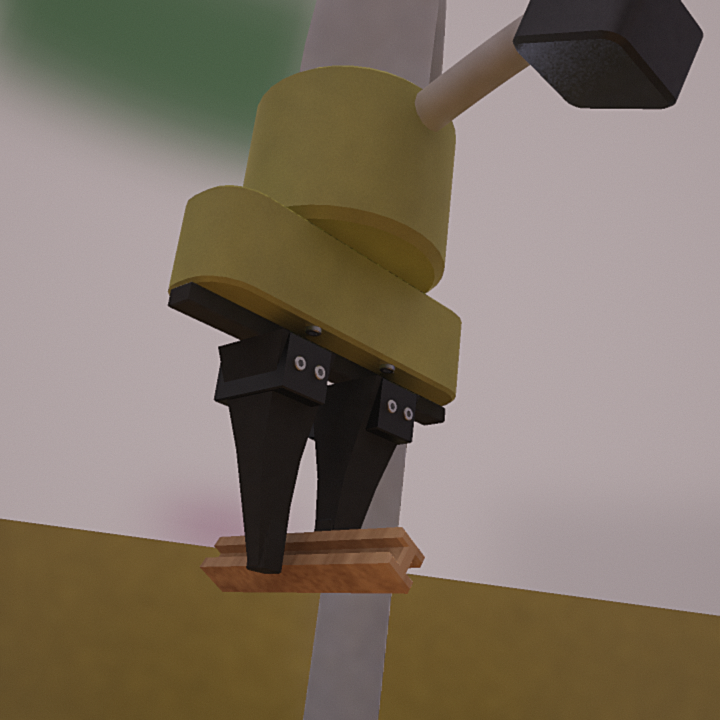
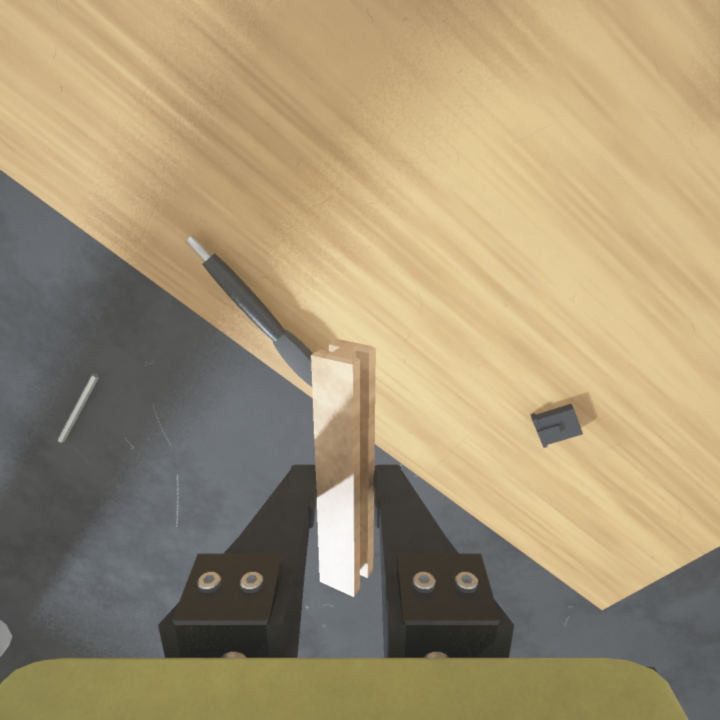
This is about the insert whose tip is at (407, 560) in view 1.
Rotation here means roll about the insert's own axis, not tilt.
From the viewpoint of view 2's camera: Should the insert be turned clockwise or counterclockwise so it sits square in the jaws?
Counterclockwise
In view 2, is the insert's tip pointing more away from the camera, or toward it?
Toward
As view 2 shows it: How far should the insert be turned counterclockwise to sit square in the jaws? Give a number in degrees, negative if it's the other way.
+29
